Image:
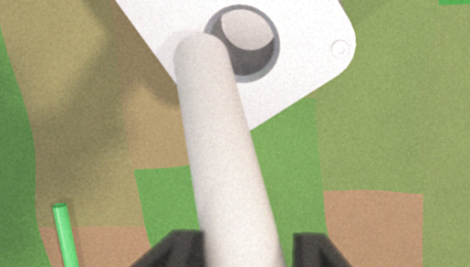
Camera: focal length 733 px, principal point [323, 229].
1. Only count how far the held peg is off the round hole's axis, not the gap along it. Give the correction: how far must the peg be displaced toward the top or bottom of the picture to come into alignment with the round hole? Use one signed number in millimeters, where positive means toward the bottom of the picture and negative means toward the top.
-2 mm
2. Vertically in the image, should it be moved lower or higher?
Higher
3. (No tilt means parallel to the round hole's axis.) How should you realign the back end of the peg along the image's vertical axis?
Tilt it up
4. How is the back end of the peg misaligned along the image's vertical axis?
Tilted down
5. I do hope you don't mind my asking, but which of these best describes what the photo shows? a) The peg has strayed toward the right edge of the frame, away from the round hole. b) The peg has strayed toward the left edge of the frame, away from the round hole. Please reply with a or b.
b
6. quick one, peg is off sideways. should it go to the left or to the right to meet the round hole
to the right
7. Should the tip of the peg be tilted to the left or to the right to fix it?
The tip should be tilted to the right.
